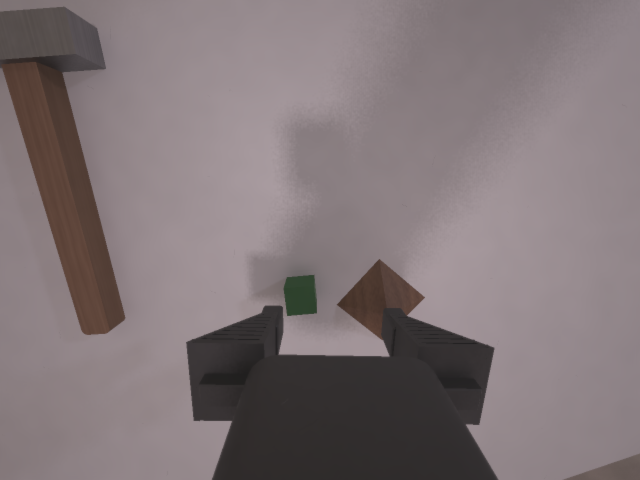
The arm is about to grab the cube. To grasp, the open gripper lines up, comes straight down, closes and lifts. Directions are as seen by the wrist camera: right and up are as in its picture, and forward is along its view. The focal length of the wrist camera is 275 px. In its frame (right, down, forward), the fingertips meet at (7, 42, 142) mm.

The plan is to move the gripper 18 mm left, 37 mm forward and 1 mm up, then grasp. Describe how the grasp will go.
The fingers miss it, and close on air.

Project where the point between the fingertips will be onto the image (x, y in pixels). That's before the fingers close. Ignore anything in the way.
(303, 303)

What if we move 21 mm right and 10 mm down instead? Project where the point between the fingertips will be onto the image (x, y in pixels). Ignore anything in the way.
(373, 340)

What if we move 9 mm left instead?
(316, 321)

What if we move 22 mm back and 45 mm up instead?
(335, 232)

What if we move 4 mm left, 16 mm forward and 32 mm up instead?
(324, 257)
